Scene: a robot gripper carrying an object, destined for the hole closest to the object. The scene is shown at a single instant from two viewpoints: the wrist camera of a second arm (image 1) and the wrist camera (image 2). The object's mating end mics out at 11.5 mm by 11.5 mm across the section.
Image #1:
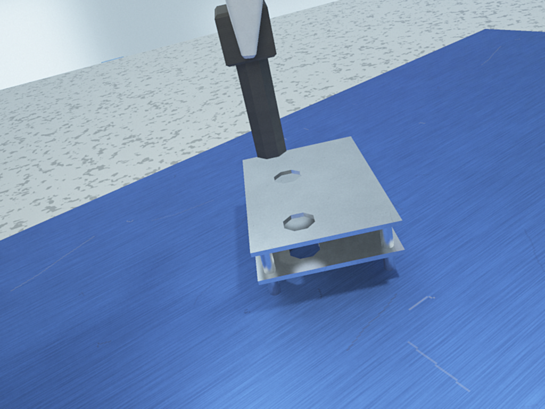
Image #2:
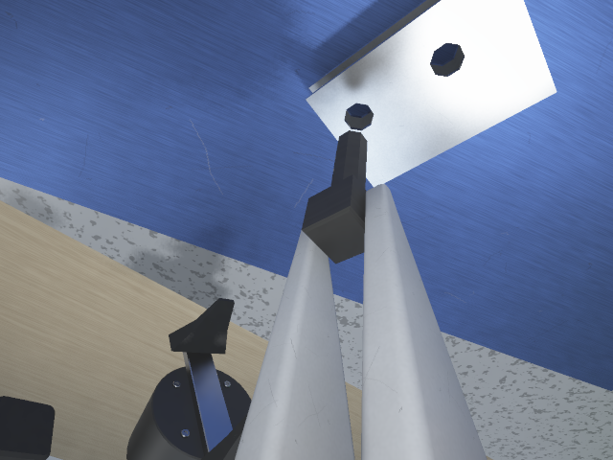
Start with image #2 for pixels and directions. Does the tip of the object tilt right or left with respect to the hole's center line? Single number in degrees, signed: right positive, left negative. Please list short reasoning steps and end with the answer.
Tip at (352, 144)
50 mm back along its center line: (343, 228)
If it were straight, that would be at (348, 225)
The difference has a component of 5.7 px left
At about 3.32 px/mm, that's 5.7 / 3.32 = 1.7 mm
Its back end leans asin(1.7 / 50) = 2° that way, so its tip points right
=> 2

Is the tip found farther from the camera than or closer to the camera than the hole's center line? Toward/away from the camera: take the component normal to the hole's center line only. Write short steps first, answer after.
Image #2: tip at (352, 144), hole at (358, 117)
Image #1: tip at (271, 151), hole at (298, 221)
Let g be the gap along the axis, d the offset away from image #2's camera, and s the offset to the right in image #2
s ≈ -2.7 mm
In image #2 it looks 10.3 mm out along the axis: 0.42 g + 0.91 d + 0.02 s = 10.3
In image #1 it looks 28.7 mm out along the axis: 0.85 g - 0.29 d + 0.44 s = 28.7
Solving: g = 33.7 mm, d = -4.2 mm
=> closer

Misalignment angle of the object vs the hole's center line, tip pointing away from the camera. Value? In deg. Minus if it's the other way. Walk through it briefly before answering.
If it were straight, the object would be seen about 29° from end-on
It's seen about 30° from end-on
Its back end leans 30 - 29 = 1° farther from the camera, so its tip points closer to the camera
=> -1

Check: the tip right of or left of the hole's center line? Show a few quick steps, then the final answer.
Tip at (352, 144), hole at (358, 117)
Gap along the axis ≈ 33.7 mm
Pushed straight in, it lands at (353, 108)
Its miss has a component of 5.7 px left
Scale that way ≈ 2.13 px/mm
Offset = 5.7 / 2.13 = 2.7 mm
=> left
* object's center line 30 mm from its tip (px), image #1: (255, 77)
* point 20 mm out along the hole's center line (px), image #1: (290, 179)
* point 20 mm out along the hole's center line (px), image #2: (358, 137)
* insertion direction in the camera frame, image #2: [0.10, -0.66, 0.75]
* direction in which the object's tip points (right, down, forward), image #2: [0.13, -0.67, 0.73]
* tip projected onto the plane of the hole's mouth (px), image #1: (287, 223)
